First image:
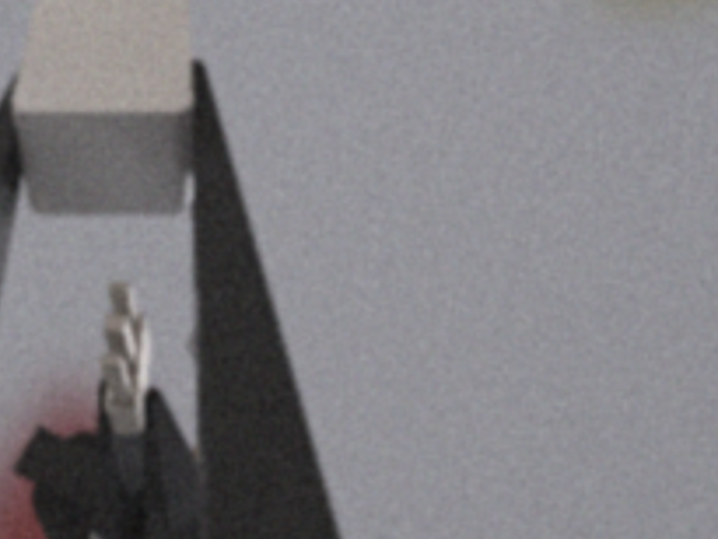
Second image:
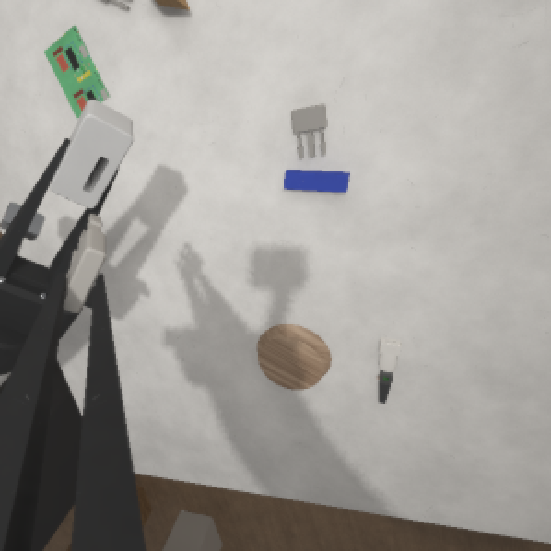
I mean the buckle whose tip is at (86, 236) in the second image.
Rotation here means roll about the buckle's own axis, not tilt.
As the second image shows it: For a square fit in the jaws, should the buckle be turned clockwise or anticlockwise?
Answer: Anticlockwise
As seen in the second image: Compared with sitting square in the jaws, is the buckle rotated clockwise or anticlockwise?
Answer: Clockwise
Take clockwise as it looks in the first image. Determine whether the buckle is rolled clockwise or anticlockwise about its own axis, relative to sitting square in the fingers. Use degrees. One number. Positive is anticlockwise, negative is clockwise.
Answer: +23
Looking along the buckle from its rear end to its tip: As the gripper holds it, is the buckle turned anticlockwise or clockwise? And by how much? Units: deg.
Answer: 23° clockwise
